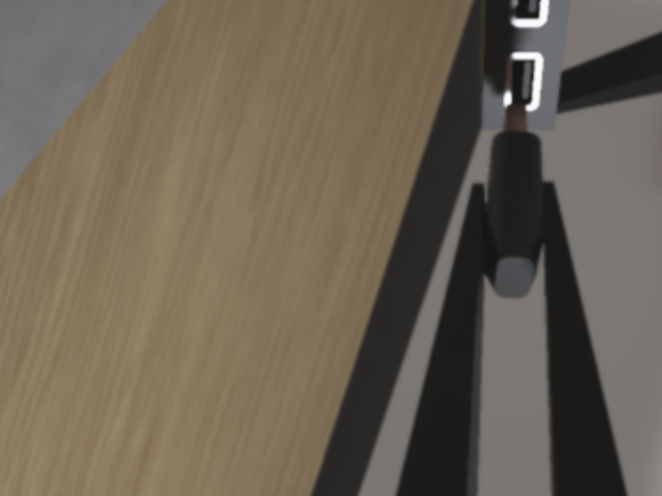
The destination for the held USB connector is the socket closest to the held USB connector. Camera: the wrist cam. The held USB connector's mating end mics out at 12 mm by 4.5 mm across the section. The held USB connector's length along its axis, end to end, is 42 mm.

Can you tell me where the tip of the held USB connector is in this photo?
[513, 125]
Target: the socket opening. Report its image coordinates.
[523, 82]
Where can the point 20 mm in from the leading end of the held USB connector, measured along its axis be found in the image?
[513, 190]
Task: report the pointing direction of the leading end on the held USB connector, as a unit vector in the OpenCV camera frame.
[0.02, -0.76, 0.65]
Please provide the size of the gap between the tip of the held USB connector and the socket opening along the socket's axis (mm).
11
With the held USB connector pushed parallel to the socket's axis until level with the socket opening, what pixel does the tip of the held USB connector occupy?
[510, 95]
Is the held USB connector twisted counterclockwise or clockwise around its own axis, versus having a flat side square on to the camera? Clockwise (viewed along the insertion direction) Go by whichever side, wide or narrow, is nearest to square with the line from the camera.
clockwise
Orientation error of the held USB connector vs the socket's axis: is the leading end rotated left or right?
right
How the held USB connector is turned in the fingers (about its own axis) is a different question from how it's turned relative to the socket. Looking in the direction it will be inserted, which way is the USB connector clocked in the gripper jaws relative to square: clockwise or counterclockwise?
Clockwise
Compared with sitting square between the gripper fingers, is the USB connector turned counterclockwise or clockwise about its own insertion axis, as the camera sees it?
Clockwise
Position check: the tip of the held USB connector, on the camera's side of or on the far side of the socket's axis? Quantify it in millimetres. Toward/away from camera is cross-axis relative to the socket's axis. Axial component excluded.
3 mm to the far side
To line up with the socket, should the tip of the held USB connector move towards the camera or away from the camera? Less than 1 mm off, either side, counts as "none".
towards
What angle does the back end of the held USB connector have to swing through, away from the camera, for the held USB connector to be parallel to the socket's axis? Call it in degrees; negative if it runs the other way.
-0.6
